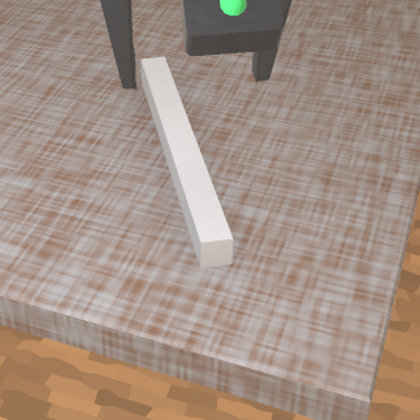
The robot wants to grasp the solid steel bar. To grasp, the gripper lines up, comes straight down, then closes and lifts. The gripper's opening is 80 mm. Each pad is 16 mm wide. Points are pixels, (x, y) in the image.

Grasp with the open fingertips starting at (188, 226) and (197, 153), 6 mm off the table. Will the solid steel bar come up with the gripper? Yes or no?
No
